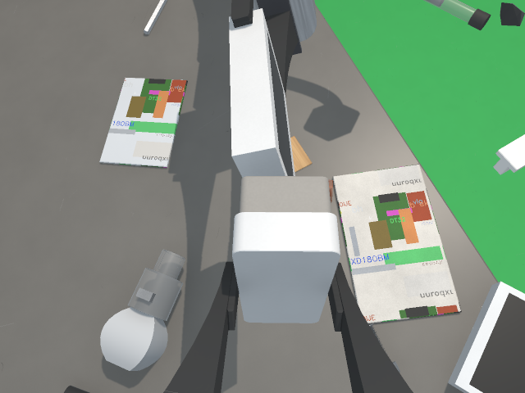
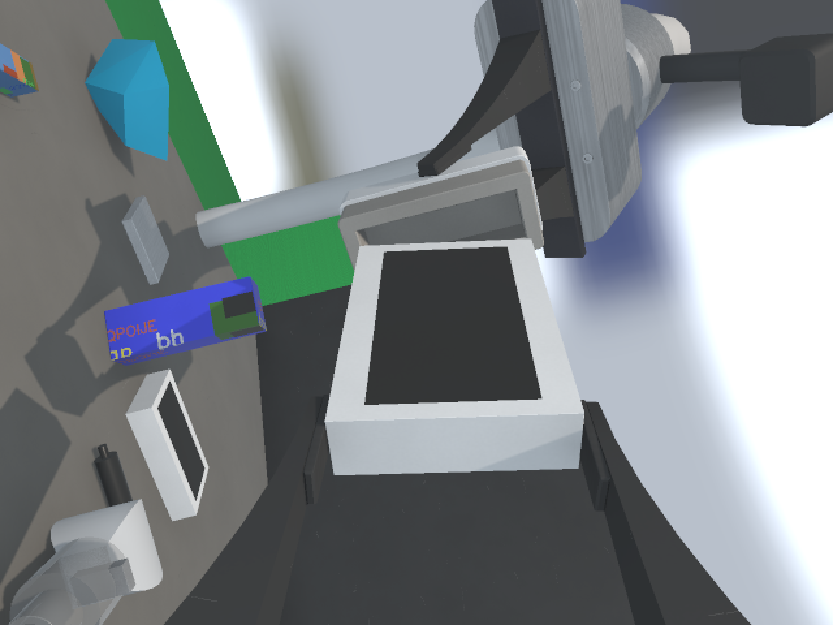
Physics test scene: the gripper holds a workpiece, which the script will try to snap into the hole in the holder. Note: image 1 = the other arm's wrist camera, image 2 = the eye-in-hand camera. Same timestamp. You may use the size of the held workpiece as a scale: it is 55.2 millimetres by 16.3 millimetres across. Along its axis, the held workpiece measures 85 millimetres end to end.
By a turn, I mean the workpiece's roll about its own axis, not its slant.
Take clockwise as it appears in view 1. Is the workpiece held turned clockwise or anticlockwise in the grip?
clockwise
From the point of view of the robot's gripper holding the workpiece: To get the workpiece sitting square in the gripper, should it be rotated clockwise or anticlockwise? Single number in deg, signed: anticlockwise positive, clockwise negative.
-3
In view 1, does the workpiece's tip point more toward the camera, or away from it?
toward
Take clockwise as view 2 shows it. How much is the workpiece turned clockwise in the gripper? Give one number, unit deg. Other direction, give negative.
-3
